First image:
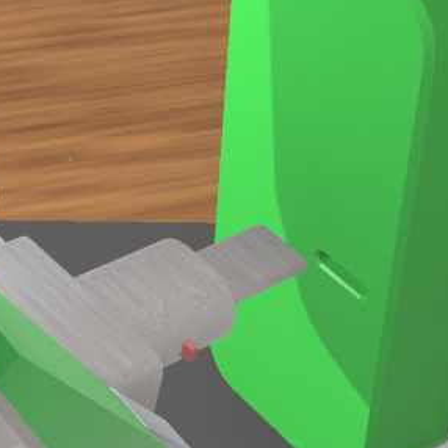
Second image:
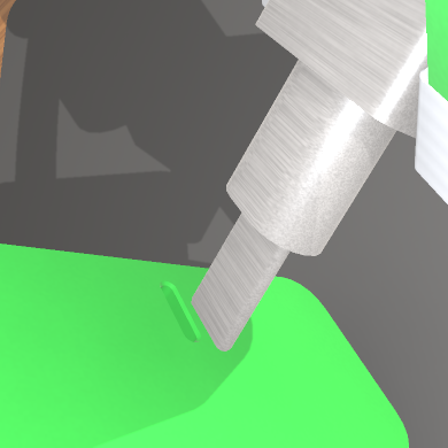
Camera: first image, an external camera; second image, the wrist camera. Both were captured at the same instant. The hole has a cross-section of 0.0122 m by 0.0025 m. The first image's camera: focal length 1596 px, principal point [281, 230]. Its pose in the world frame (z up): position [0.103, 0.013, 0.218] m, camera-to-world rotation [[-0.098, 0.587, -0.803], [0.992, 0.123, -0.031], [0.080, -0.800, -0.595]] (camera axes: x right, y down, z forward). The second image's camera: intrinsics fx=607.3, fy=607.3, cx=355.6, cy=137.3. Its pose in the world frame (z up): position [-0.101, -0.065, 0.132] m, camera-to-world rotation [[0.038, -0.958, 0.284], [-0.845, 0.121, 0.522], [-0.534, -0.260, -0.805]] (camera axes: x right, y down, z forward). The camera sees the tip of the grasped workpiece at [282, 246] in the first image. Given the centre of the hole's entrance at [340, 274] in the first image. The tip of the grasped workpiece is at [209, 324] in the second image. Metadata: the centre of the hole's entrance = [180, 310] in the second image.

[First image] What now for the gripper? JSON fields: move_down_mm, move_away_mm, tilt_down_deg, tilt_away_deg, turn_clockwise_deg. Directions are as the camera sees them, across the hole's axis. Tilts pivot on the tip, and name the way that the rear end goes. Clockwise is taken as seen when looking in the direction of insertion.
{"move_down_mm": 7.8, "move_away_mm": -3.6, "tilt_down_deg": -2, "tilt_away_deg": 9, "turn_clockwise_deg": -6}
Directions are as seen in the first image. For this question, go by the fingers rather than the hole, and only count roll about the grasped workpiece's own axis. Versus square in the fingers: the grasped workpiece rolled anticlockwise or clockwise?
Clockwise
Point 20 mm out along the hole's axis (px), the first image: [241, 317]
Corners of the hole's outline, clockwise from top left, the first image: [317, 249], [365, 288], [363, 300], [316, 261]
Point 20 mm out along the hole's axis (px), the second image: [253, 222]
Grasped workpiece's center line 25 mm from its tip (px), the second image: [290, 188]
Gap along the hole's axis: 5.8 mm
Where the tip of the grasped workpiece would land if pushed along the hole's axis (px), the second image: [187, 350]
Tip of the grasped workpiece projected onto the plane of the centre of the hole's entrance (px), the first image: [310, 235]
